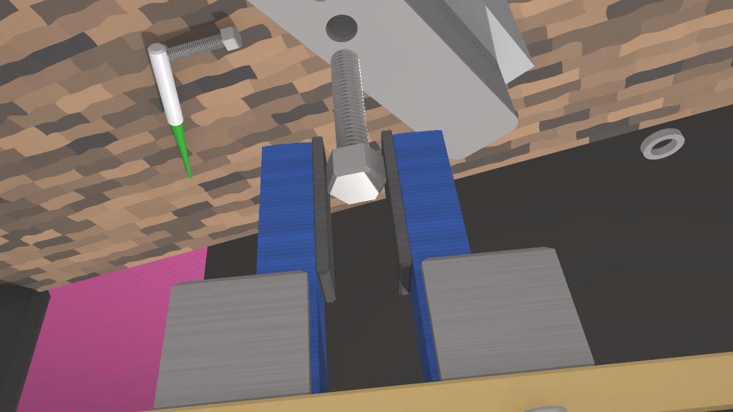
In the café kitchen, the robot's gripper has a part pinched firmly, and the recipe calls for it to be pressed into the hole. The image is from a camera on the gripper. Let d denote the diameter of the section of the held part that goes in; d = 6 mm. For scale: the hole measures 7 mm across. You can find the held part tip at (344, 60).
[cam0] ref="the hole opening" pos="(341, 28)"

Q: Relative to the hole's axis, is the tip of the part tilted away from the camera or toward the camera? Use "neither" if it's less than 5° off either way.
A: neither
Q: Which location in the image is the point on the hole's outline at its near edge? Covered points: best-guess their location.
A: (340, 14)
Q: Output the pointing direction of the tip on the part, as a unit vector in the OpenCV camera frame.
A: [-0.09, -0.82, 0.57]
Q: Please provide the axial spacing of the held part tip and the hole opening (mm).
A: 10.5 mm
